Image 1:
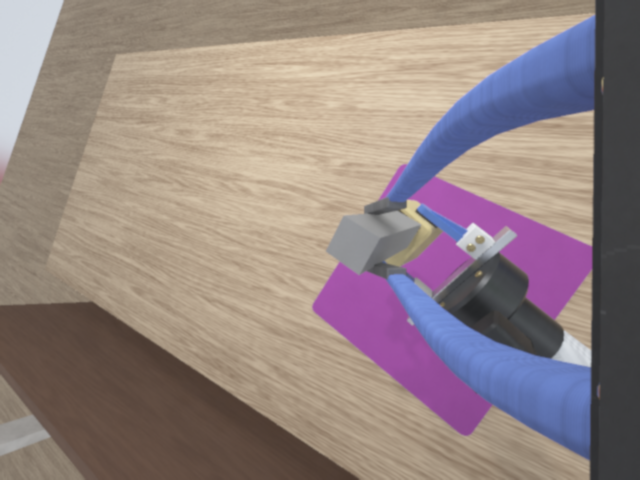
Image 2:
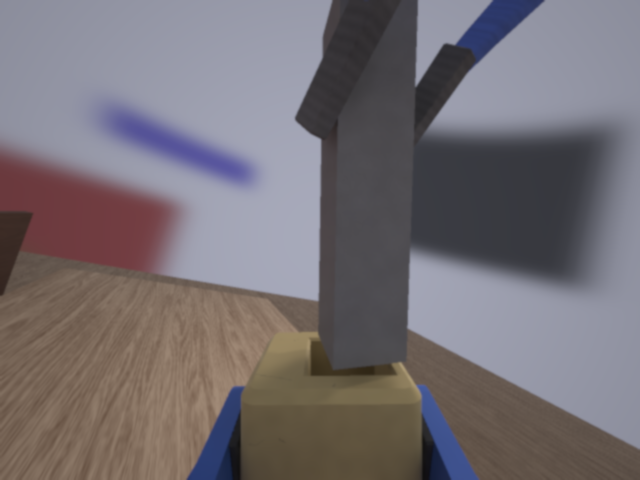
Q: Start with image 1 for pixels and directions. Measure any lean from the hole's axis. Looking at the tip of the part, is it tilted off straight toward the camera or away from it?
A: Away

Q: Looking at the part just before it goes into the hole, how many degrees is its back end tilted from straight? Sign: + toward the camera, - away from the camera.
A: +3°

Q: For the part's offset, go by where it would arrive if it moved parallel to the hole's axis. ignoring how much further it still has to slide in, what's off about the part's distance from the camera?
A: it's too close

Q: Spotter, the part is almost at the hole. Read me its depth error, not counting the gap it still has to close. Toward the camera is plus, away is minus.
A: +4.4 mm

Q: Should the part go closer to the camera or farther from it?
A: Farther

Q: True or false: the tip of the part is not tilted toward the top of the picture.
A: False

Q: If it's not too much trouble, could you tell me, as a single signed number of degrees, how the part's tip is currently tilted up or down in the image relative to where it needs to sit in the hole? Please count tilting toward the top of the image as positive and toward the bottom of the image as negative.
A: +2°

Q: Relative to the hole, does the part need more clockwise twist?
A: Yes.

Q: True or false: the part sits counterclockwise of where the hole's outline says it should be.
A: True.

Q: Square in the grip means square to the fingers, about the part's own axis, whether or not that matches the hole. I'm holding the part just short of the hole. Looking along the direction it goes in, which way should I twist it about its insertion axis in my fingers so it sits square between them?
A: Counterclockwise
